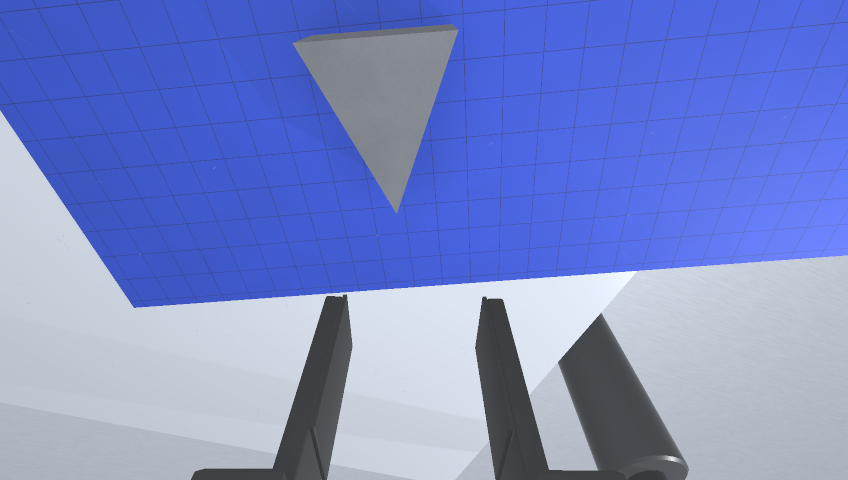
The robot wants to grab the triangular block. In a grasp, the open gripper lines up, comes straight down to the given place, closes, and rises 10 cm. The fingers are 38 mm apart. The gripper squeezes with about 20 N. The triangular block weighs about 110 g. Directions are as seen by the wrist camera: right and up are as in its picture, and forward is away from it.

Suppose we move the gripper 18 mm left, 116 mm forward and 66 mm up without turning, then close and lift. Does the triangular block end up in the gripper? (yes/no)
yes

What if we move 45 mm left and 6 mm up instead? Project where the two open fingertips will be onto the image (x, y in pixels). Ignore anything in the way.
(197, 300) and (327, 302)

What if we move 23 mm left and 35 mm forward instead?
(307, 302) and (405, 303)
